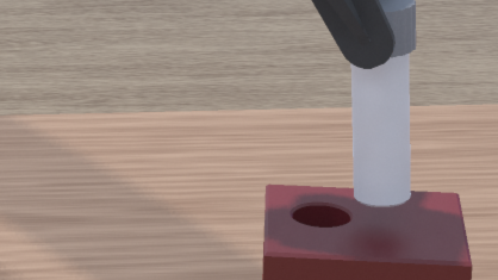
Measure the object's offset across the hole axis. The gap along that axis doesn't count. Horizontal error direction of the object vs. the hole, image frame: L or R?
R

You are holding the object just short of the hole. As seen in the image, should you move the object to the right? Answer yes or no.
No

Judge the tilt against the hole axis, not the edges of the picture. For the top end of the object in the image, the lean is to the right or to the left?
left

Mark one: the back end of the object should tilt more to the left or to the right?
right

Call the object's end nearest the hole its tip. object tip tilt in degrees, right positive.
4

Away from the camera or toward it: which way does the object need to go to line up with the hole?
away

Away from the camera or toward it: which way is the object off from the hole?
toward

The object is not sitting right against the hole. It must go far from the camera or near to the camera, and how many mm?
Far from the camera, by 2.4 mm.
